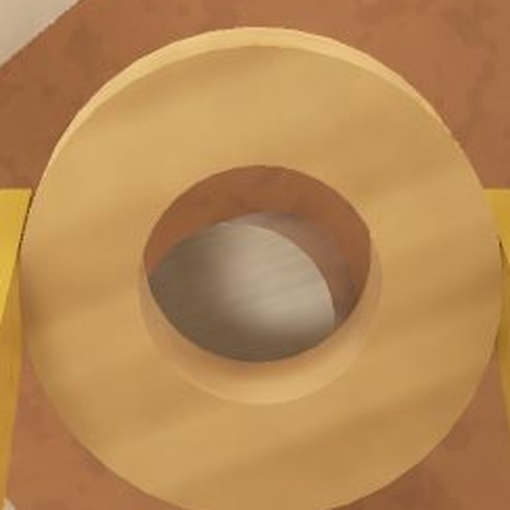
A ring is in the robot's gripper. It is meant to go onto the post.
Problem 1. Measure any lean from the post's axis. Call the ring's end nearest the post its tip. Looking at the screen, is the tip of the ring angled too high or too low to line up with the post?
Too high

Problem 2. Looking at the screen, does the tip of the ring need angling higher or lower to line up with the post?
Lower

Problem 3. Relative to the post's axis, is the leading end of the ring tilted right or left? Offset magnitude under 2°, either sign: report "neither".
left

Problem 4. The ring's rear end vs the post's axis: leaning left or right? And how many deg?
right, 6°

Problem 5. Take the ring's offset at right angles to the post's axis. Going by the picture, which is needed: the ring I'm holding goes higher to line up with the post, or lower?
lower

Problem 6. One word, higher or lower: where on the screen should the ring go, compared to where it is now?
lower
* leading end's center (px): (257, 251)
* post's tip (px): (235, 323)
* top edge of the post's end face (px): (235, 223)
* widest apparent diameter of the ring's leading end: 453 px
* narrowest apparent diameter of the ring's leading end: 441 px
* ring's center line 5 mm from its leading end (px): (259, 273)
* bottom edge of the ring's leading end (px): (256, 470)
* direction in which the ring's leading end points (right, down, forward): [0.00, -0.10, 0.99]

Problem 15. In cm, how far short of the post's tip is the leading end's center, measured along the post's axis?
Can't tell exactly from nearly end-on: about 0.40 to 1.80 cm. A side view would help.
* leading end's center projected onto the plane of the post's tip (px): (274, 241)
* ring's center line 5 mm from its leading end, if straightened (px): (249, 255)
